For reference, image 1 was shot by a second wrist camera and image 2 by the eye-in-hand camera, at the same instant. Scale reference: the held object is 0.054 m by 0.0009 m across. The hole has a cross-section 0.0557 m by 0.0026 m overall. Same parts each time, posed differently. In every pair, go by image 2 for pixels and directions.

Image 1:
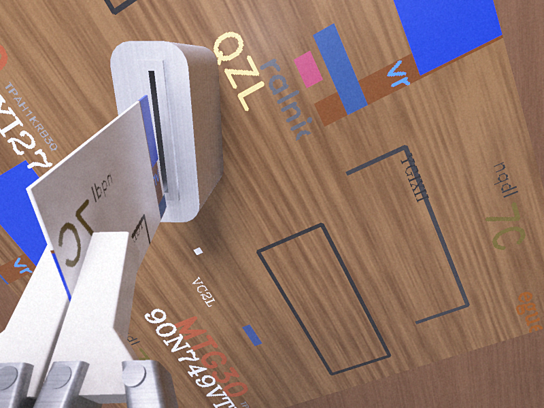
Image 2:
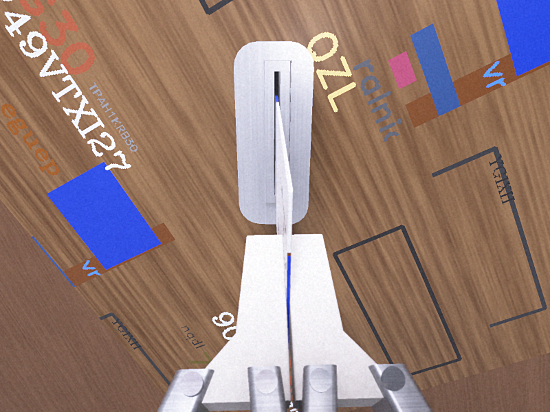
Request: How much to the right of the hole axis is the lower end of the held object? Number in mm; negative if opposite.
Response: 0
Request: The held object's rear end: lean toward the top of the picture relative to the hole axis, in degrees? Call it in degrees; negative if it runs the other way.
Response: -7
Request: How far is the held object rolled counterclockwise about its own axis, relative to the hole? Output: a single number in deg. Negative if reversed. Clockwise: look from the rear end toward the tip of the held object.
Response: 0
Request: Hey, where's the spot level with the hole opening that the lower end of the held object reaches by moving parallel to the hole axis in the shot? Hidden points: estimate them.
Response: (277, 154)

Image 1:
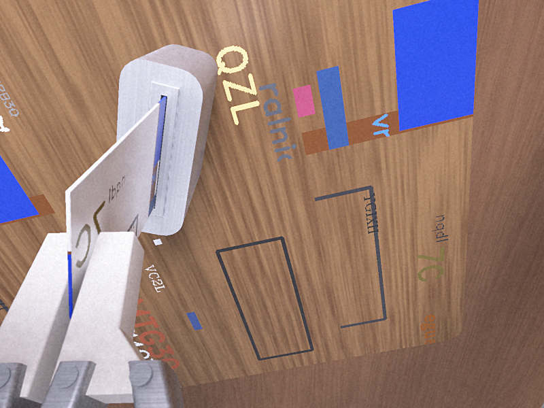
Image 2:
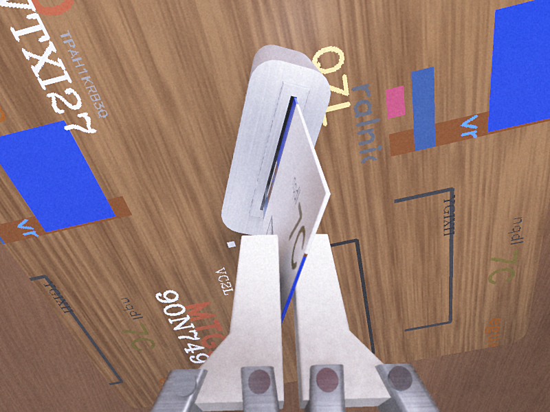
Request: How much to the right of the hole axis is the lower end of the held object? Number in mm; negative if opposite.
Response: +1
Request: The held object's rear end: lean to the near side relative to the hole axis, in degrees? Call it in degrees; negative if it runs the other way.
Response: 0
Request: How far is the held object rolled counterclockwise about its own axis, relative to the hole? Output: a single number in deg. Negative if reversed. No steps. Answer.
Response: 0
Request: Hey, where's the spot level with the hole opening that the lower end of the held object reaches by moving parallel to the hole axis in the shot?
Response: (278, 157)

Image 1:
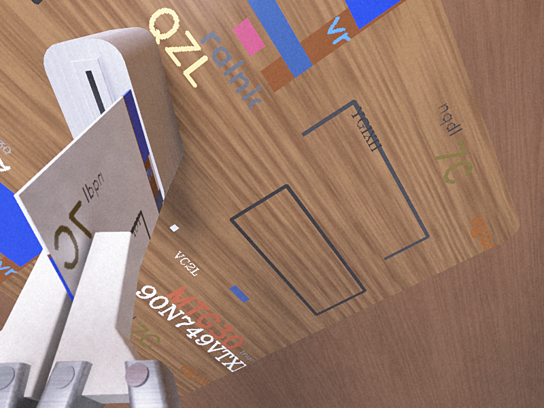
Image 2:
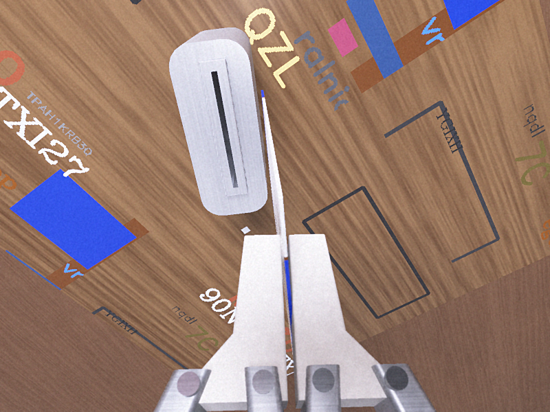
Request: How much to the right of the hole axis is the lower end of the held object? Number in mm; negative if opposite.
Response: +20
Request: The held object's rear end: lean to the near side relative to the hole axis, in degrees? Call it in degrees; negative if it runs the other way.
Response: -1
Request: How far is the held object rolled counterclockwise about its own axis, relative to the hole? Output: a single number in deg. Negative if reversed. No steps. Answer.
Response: -1
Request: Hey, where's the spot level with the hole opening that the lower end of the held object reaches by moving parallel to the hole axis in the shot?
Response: (267, 142)
